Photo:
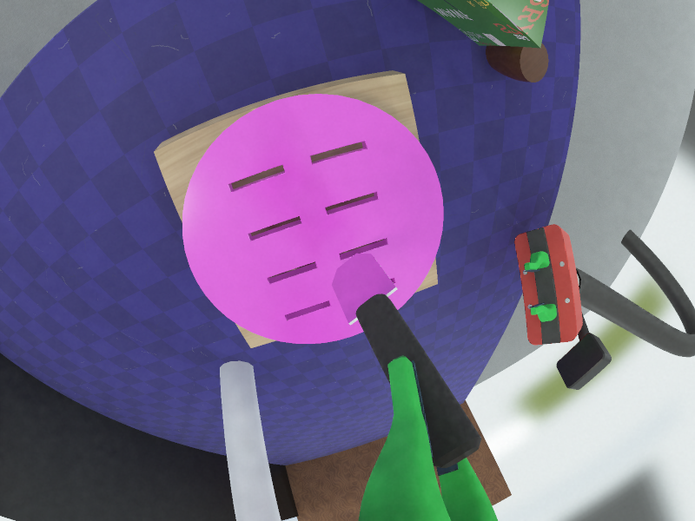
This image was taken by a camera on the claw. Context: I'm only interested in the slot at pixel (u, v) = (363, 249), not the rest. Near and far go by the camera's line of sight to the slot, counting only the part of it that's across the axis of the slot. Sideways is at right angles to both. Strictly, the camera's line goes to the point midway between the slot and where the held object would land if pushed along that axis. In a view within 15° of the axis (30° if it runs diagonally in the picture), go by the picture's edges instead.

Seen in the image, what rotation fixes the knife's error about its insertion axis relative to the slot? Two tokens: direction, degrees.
clockwise 23
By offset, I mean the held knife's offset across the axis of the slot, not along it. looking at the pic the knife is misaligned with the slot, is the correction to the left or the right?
to the right
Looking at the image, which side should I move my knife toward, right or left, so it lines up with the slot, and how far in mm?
Right, 10.5 mm
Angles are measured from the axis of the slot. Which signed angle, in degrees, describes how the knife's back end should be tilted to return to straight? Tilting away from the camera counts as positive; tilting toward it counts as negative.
-6°
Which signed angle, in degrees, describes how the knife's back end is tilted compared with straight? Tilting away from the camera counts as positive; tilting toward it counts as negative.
+6°
